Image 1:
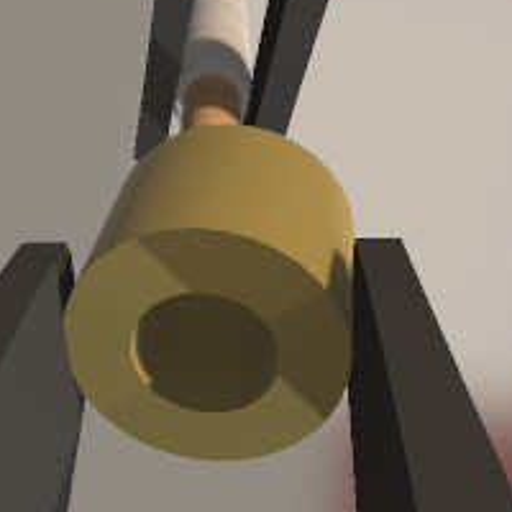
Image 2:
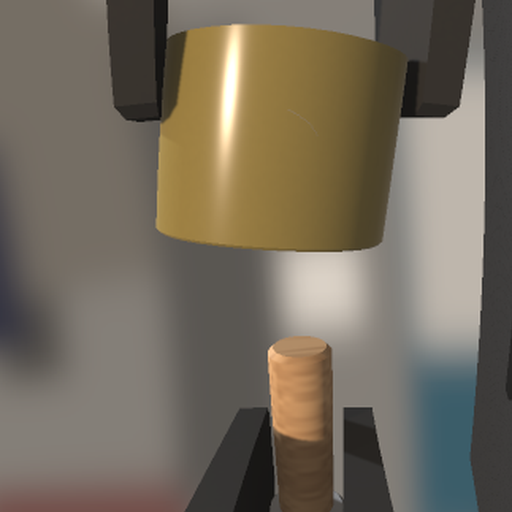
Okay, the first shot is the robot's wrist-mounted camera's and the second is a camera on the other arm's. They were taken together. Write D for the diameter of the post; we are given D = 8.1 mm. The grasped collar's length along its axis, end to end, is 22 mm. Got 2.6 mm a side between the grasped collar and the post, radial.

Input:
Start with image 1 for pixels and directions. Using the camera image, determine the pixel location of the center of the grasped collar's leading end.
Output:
[233, 233]

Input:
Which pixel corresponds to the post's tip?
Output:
[208, 170]

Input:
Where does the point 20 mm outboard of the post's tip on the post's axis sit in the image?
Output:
[205, 250]

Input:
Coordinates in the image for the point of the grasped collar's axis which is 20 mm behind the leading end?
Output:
[206, 345]

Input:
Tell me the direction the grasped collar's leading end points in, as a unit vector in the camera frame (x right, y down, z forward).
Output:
[0.11, -0.62, 0.78]

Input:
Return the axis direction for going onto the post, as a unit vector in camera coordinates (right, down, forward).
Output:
[-0.02, -0.60, 0.80]

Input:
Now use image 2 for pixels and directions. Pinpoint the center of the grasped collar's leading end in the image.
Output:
[269, 229]

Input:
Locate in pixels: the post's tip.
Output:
[299, 346]

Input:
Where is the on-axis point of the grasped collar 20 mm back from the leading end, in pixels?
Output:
[286, 60]

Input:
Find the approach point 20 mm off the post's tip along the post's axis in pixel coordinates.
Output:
[294, 187]

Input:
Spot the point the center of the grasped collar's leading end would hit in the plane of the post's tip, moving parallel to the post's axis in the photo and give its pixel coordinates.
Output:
[276, 346]

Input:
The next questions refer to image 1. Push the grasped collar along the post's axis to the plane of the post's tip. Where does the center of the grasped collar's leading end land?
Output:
[232, 176]

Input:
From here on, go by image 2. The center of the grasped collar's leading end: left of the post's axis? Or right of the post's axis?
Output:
Left

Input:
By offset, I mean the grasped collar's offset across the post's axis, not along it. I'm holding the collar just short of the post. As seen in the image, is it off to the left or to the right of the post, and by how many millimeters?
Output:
To the left, 3.0 mm

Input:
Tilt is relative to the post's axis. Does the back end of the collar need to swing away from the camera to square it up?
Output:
No

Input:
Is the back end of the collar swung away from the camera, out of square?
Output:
Yes

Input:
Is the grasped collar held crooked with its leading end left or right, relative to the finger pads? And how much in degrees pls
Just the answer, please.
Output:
Left, 5.3°

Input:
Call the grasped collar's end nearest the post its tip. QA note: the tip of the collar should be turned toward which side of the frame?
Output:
Right

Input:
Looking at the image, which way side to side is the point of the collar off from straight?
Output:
Left
